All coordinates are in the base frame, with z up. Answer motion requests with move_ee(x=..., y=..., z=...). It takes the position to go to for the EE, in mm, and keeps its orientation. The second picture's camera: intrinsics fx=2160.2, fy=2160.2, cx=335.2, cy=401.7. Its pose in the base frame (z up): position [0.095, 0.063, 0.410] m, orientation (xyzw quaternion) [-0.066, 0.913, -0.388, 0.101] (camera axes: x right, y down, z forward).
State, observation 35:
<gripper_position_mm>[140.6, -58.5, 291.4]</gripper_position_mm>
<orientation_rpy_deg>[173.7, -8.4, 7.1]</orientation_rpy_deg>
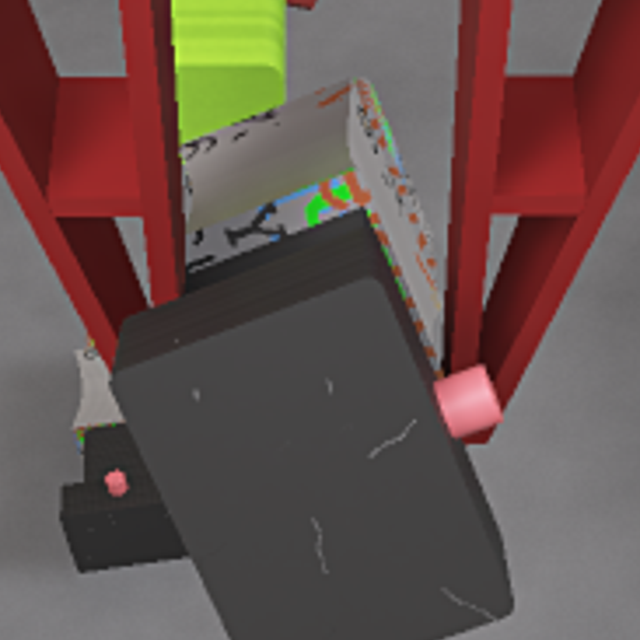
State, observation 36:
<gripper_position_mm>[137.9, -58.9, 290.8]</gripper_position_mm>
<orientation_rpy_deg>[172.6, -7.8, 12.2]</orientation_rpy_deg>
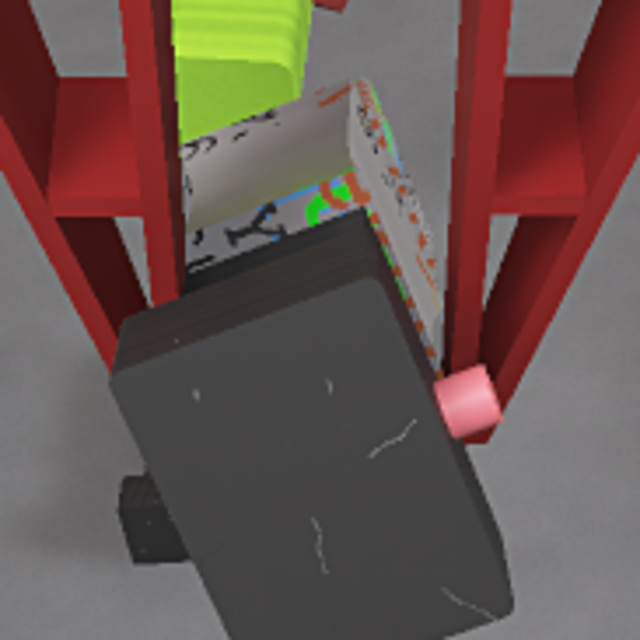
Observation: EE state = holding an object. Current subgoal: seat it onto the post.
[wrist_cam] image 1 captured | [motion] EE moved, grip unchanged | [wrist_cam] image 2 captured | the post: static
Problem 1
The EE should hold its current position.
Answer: move_ee(x=137.9, y=-58.9, z=290.8)

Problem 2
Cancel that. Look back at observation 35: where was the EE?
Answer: [140.6, -58.5, 291.4]
